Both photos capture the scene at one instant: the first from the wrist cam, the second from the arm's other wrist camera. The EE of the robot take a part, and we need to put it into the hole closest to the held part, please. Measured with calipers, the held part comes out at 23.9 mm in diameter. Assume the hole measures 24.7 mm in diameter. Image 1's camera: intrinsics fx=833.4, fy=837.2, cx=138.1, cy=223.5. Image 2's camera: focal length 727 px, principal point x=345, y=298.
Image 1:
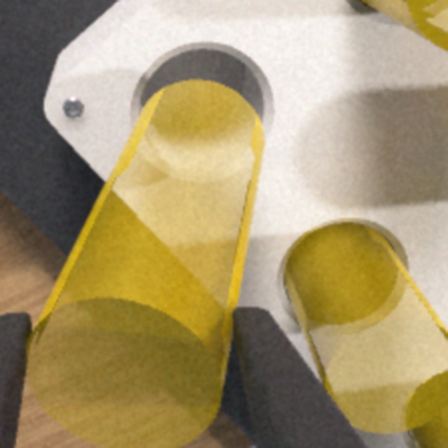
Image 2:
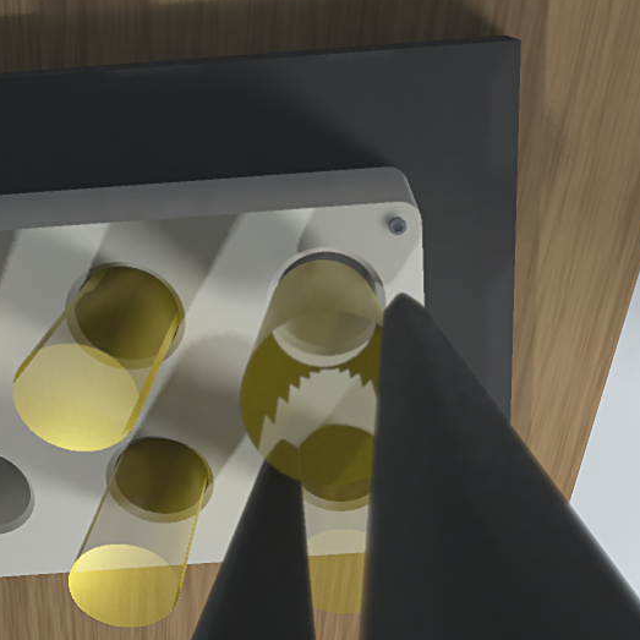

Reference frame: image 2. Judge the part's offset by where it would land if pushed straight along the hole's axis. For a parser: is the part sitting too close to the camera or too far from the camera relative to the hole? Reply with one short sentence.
It is too close to the camera.
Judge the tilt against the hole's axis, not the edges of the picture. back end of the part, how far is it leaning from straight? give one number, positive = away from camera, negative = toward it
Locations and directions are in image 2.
-15.0°
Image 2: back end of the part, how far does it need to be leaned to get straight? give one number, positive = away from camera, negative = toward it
+15.0°
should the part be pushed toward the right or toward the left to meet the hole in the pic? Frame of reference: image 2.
toward the right
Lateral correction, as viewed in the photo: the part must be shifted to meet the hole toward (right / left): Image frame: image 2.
Right
